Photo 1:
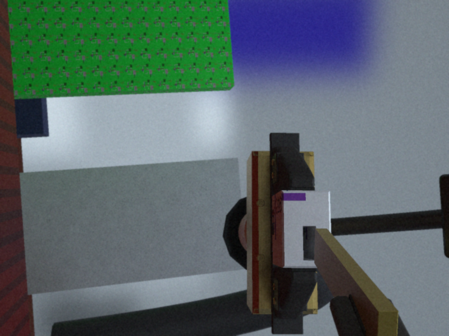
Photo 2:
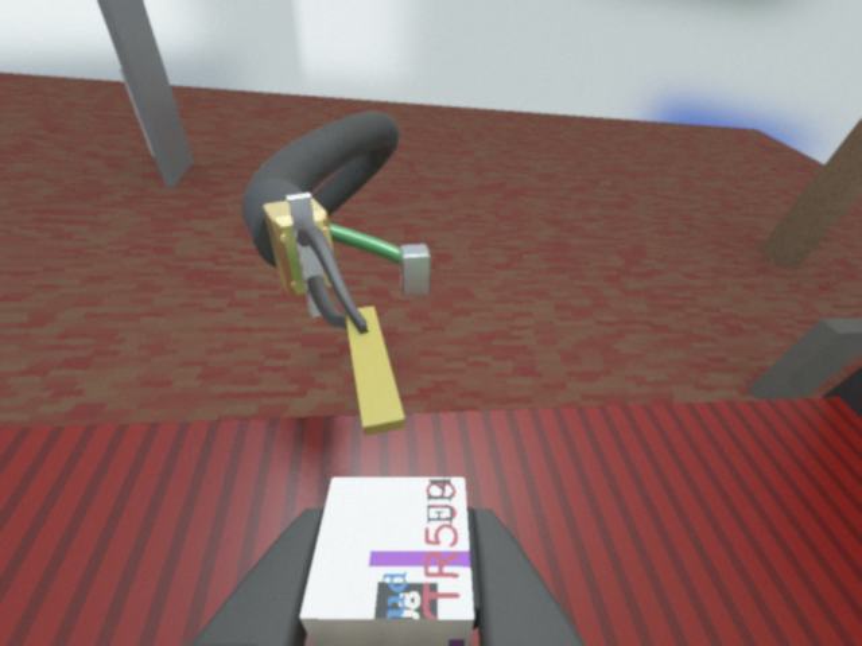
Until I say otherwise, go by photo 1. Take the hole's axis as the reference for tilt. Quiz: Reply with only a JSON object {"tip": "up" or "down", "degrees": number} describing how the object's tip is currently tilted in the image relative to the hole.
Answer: {"tip": "up", "degrees": 15}
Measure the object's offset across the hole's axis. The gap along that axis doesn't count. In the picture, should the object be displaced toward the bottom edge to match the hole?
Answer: No
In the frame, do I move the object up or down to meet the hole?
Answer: up
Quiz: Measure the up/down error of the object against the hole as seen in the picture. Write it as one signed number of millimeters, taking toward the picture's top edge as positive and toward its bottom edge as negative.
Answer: -1 mm
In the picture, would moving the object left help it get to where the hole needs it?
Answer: No
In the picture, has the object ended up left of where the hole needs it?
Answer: Yes
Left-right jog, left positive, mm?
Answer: -2 mm
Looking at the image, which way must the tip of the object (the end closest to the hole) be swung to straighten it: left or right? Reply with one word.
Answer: left
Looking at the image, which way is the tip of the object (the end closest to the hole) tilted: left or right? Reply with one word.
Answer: right
